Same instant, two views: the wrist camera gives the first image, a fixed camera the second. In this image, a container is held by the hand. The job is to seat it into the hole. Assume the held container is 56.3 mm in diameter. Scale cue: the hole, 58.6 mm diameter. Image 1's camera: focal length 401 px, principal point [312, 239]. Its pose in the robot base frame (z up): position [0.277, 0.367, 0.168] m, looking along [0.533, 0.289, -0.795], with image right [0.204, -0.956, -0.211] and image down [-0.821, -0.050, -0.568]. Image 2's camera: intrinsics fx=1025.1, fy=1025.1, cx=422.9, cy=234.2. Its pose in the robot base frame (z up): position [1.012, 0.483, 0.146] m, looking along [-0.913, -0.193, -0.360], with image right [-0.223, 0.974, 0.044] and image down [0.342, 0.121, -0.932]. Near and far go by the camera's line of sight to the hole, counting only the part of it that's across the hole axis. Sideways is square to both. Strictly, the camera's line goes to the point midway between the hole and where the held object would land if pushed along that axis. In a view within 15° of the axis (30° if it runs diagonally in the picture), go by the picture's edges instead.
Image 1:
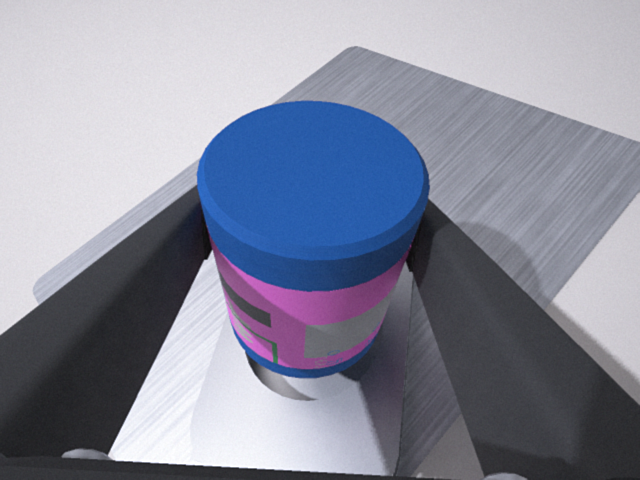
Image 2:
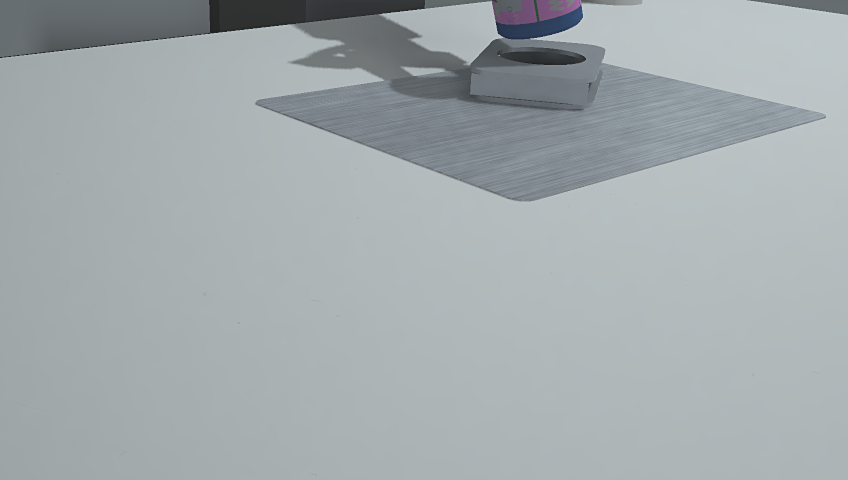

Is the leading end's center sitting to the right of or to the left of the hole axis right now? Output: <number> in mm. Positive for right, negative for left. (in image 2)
-2.1
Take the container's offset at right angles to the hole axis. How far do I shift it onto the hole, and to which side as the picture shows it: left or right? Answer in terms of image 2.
2.1 mm to the right
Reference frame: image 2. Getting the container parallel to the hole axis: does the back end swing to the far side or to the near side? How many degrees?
far side, 5°
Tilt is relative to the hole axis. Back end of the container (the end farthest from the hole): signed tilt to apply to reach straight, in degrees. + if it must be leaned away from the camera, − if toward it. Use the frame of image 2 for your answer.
5°
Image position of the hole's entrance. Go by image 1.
[311, 326]
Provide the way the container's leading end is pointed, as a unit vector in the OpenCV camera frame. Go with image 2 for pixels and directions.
[0.21, 0.89, 0.41]
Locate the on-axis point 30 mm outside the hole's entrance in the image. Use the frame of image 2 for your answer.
[545, 9]
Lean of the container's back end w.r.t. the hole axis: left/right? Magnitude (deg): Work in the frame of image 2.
left, 14°
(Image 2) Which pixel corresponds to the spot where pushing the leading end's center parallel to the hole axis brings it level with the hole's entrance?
[538, 55]
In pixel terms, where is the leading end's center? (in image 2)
[540, 26]
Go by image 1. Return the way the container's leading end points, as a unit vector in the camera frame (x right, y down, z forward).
[-0.04, 0.63, 0.78]
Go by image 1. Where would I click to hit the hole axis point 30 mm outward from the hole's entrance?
[293, 293]
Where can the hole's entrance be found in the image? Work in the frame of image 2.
[541, 55]
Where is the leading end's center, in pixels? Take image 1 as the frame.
[306, 306]
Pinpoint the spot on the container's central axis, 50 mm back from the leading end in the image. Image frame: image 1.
[311, 216]
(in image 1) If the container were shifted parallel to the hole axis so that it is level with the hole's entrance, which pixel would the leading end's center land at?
[316, 326]
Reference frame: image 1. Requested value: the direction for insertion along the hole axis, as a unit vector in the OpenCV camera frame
[0.21, 0.57, 0.80]
